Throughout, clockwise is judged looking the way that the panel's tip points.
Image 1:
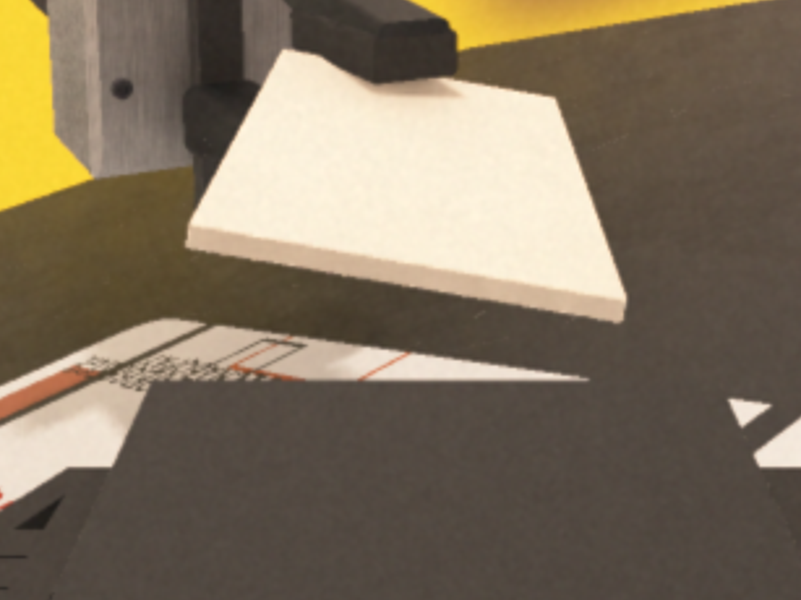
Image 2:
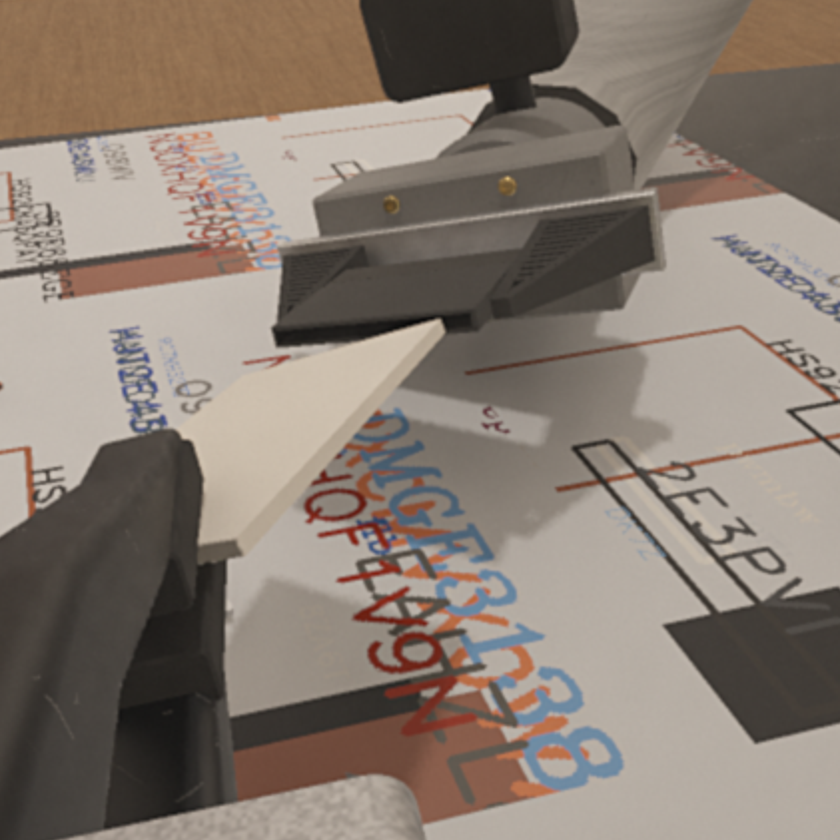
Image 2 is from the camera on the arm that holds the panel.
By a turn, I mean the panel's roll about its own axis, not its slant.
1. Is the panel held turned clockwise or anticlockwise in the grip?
Anticlockwise
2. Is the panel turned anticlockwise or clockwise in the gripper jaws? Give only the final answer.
Anticlockwise
